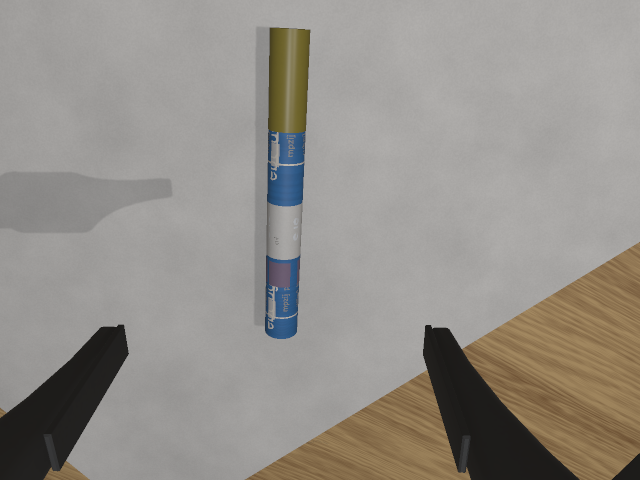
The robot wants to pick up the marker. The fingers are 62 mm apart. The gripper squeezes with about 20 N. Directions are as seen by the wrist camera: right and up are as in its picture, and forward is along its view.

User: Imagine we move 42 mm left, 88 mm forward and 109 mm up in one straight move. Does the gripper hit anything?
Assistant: No.

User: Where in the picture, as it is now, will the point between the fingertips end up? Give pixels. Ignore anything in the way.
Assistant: (183, 4)

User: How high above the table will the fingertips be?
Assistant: 17 mm
